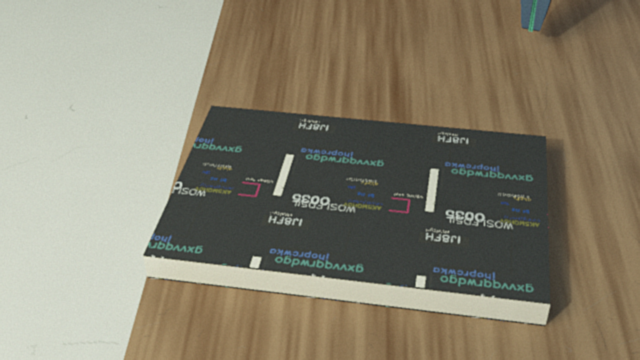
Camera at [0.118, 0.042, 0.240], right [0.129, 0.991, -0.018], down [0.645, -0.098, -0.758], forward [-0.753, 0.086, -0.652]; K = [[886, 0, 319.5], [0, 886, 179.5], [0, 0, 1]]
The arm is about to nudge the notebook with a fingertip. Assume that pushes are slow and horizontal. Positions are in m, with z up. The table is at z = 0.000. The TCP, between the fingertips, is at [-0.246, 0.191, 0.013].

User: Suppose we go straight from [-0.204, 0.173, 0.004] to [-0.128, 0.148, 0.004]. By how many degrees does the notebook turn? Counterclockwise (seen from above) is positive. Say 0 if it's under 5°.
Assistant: -22
